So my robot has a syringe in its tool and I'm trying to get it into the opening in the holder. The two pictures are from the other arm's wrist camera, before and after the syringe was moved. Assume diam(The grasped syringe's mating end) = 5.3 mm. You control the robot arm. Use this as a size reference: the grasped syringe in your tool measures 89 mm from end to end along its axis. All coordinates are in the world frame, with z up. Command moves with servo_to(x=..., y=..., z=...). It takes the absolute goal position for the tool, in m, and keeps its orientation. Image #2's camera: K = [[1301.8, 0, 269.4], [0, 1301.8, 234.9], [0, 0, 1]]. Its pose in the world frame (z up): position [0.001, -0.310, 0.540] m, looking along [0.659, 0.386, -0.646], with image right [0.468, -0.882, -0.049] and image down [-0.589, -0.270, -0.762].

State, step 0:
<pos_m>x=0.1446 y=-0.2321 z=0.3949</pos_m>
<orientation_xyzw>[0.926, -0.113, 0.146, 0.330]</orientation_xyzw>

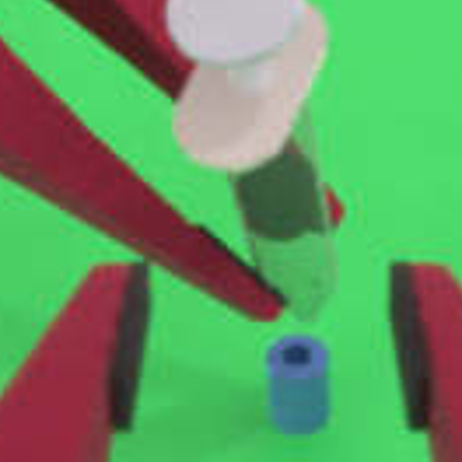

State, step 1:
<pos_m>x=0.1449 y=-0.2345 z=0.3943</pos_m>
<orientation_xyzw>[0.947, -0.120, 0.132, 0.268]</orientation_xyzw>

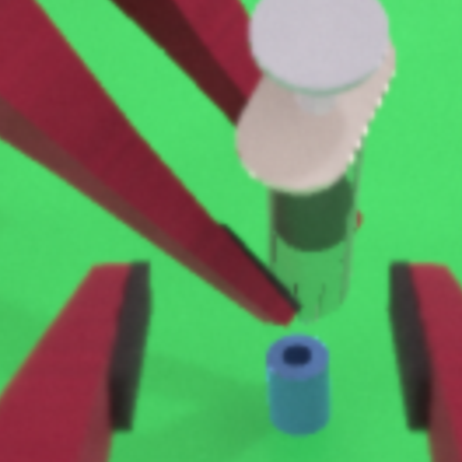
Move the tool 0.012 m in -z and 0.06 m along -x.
servo_to(x=0.0849, y=-0.2345, z=0.3823)
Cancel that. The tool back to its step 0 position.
servo_to(x=0.1446, y=-0.2321, z=0.3949)
